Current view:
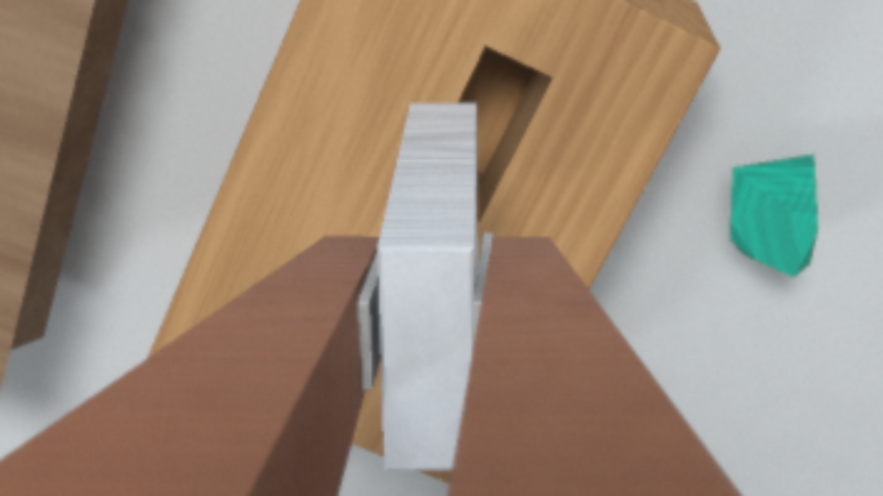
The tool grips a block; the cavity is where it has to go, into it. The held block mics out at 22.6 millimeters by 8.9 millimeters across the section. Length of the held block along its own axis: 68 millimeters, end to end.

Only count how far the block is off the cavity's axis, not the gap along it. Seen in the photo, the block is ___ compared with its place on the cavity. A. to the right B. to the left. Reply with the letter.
B
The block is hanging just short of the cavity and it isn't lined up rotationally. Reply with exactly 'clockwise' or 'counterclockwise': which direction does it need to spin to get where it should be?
clockwise
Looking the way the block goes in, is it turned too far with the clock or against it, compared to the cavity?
Against it
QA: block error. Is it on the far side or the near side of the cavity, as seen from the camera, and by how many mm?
Far side, 4 mm
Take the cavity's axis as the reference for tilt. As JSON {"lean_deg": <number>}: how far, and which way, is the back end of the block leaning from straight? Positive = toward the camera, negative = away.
{"lean_deg": 5}
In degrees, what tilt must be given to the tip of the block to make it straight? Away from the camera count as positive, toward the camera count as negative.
-5°
